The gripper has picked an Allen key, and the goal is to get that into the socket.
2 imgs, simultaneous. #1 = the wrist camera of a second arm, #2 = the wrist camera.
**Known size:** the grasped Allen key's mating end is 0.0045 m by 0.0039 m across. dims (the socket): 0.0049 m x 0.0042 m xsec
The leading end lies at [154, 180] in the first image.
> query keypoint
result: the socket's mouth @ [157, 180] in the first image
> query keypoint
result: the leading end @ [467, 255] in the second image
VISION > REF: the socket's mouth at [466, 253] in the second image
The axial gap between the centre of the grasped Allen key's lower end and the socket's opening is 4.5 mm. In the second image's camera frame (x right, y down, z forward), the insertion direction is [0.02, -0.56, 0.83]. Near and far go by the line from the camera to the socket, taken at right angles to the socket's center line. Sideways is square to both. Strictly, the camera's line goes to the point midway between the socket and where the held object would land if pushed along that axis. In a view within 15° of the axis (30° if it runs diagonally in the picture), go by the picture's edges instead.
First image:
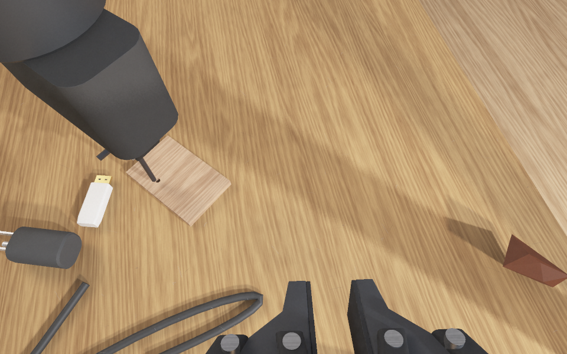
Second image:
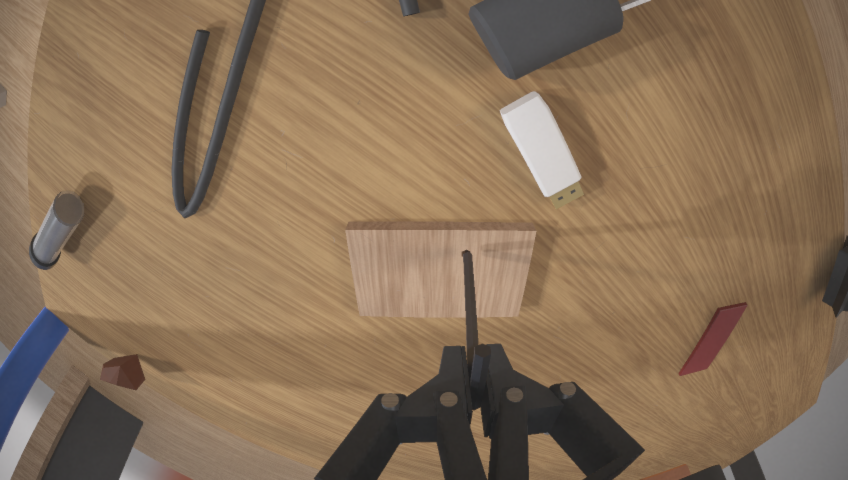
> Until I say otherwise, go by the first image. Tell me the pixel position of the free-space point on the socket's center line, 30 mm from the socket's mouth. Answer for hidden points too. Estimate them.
[146, 164]
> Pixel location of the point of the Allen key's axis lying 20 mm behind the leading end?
[147, 169]
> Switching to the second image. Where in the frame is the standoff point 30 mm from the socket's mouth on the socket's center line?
[471, 299]
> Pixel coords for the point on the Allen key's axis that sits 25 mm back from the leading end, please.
[469, 295]
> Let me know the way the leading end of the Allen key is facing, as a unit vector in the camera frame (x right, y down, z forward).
[0.06, -0.57, 0.82]
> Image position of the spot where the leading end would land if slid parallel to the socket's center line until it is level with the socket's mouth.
[466, 249]
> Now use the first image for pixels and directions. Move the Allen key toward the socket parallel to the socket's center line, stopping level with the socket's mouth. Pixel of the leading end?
[155, 182]
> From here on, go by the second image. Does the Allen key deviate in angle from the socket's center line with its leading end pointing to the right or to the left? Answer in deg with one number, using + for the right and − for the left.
2
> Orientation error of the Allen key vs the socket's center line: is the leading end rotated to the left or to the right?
right
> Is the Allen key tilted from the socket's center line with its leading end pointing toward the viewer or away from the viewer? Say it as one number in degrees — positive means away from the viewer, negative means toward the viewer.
-1
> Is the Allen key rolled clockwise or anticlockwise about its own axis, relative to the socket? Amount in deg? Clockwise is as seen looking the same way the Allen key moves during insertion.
Can't tell exactly from this view: probably between 11 degrees clockwise and 19 degrees anticlockwise. A closer look or another angle would help.
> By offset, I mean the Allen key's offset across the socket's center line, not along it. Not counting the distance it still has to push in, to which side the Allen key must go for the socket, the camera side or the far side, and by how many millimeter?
To the far side, 2.3 mm.
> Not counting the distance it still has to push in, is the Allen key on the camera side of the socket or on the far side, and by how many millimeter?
On the camera side, 2.3 mm.
